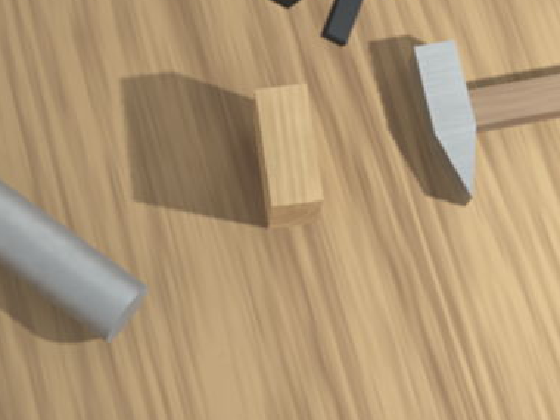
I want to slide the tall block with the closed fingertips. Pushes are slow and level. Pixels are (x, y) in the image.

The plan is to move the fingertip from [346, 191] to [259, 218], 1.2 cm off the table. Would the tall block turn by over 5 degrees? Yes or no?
Yes
